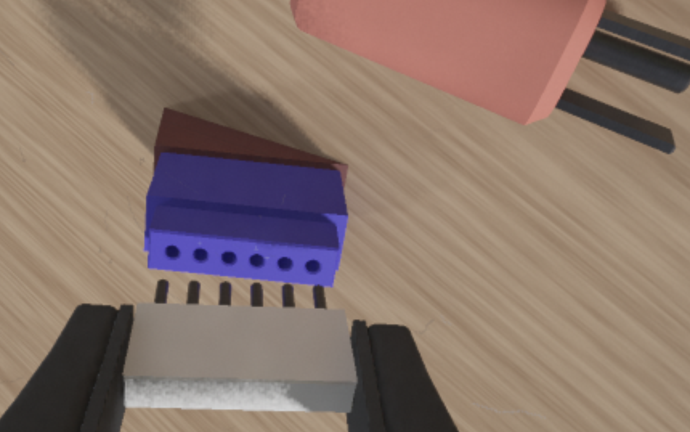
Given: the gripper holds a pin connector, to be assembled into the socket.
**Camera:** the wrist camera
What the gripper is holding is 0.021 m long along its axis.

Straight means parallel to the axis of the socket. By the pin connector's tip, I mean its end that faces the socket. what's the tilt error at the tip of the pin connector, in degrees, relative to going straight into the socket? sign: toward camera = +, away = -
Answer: +4°
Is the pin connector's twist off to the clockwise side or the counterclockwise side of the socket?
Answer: counterclockwise
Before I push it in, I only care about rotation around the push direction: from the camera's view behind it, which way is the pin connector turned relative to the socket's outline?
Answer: Counterclockwise
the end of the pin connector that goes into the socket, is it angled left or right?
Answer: left
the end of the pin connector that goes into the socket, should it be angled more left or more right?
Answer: right
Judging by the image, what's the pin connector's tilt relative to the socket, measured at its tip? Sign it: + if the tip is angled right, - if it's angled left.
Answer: -3°
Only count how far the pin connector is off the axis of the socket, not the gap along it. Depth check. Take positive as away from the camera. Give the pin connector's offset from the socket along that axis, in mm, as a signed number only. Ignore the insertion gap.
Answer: -2.3
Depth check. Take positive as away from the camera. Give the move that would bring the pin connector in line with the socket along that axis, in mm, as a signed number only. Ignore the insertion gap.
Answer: +2.3
